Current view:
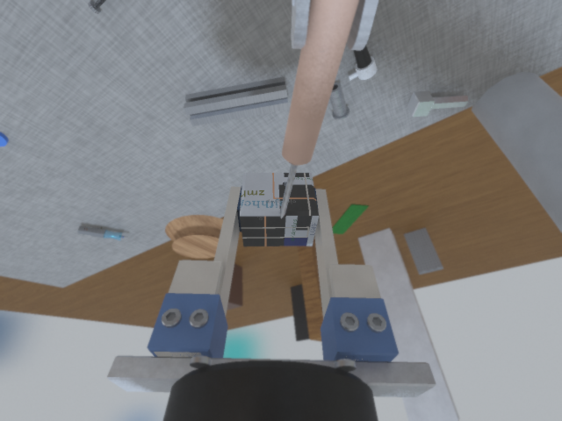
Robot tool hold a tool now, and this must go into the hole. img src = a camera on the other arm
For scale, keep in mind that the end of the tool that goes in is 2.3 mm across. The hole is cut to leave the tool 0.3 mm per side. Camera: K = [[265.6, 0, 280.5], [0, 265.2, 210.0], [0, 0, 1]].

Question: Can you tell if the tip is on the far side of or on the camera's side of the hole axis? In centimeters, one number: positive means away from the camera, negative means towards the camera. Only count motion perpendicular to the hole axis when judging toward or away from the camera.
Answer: -2.1
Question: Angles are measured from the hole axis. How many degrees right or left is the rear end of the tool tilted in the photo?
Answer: 7° right.
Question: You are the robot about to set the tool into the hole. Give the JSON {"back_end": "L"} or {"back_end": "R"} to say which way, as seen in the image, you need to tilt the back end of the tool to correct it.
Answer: {"back_end": "L"}
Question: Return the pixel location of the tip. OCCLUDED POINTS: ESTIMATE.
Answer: [281, 218]
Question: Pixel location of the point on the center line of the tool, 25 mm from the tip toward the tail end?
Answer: [292, 172]
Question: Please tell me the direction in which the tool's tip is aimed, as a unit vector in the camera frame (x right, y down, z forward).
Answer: [-0.15, 0.64, 0.75]
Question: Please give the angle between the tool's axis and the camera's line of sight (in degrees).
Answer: 40
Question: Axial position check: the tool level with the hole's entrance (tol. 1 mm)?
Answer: Yes
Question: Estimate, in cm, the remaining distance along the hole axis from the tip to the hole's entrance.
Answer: 0.0 cm
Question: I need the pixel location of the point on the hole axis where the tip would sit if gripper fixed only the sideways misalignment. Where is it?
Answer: [285, 183]
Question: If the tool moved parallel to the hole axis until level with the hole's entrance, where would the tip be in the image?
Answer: [281, 218]
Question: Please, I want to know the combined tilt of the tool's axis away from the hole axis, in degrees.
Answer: 7
